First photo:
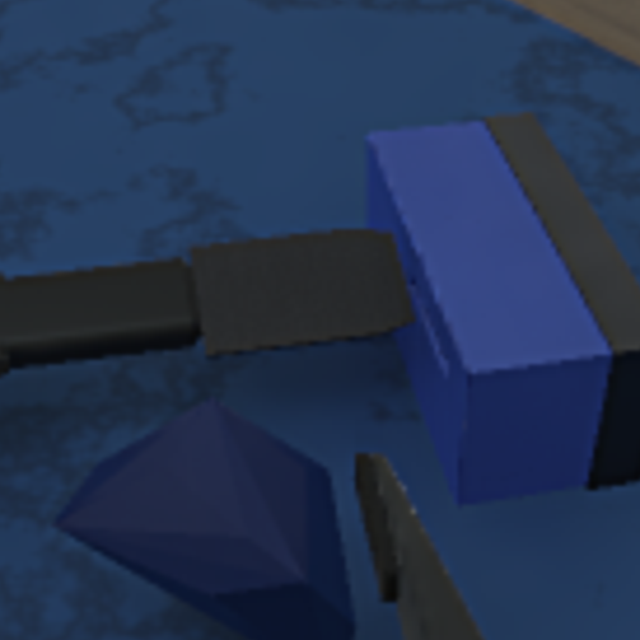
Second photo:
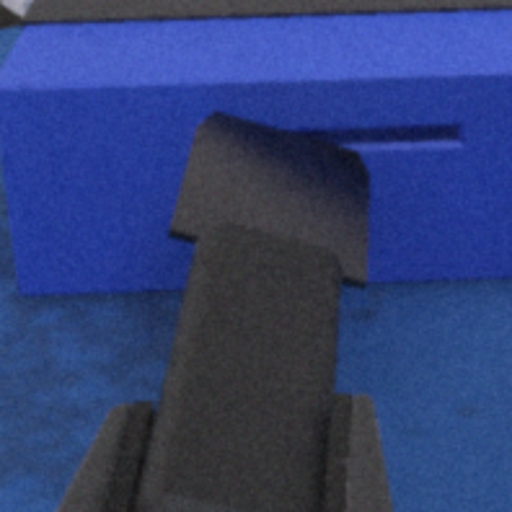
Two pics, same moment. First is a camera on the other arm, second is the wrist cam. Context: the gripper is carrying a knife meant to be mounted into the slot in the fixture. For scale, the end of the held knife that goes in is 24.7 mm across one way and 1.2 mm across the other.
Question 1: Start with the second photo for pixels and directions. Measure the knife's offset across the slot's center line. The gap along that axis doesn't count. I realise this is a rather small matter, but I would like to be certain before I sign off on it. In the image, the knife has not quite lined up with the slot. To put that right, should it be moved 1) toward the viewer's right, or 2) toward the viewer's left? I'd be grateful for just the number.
1
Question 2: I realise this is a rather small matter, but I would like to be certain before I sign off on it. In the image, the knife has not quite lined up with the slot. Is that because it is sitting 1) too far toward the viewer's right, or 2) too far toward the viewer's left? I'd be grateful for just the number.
2
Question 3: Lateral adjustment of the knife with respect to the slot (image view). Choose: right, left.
Right
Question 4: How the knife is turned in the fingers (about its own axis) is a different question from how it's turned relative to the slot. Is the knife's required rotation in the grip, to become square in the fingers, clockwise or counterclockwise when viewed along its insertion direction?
Counterclockwise
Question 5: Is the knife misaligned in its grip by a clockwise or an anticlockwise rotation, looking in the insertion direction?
Clockwise
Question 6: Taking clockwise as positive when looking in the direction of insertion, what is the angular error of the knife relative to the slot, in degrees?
19°
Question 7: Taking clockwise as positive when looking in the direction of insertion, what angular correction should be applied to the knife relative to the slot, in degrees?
-19°
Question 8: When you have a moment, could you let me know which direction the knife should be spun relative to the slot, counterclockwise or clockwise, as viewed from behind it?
Counterclockwise
